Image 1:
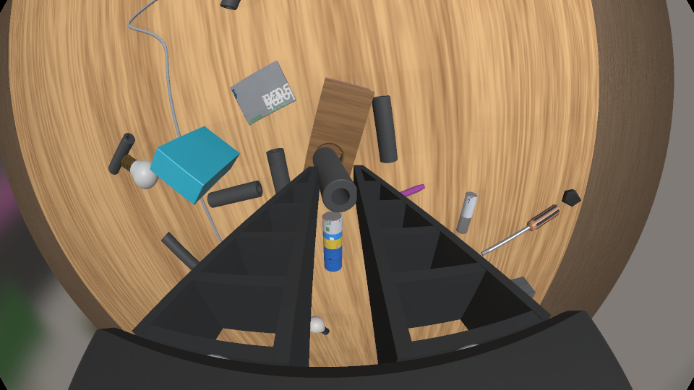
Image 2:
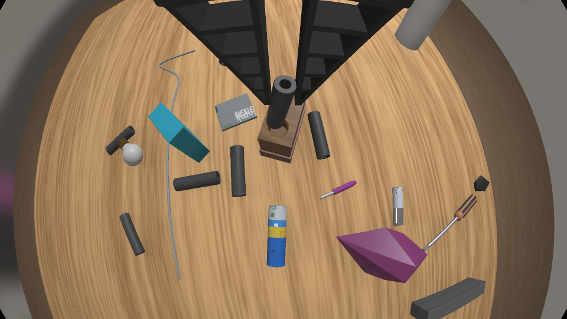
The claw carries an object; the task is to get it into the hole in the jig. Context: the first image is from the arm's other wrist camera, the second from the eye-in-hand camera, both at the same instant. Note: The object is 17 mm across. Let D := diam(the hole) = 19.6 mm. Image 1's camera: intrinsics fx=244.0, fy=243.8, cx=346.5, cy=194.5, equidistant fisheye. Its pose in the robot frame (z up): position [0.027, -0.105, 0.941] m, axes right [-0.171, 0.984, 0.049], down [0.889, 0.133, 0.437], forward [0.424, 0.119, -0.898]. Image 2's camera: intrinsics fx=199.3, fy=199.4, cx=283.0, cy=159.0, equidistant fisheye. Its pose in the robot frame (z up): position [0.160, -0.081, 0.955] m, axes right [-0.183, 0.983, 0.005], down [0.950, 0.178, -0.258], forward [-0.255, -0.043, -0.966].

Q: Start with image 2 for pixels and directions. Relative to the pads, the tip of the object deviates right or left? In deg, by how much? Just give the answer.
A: 8.8° left

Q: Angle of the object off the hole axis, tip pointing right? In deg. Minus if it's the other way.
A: -8.9

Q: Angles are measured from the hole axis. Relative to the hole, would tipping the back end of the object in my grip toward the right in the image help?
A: No

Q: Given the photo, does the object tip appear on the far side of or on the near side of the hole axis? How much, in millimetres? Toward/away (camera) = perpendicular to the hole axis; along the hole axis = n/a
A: 2 mm to the far side

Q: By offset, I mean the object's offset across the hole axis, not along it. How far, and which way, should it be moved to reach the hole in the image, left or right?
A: 2 mm right
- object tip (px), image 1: [324, 159]
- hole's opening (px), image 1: [329, 157]
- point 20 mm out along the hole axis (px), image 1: [328, 166]
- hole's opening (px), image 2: [277, 127]
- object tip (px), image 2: [274, 121]
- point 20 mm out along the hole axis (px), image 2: [277, 118]
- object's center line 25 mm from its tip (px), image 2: [278, 108]
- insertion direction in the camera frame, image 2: [0.00, 0.26, 0.97]
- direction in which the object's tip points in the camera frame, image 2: [-0.16, 0.26, 0.95]
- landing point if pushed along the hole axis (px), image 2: [275, 125]
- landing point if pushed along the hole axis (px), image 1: [325, 155]

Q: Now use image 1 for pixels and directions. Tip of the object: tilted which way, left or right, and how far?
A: 8.8° to the left

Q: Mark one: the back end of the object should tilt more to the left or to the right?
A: left
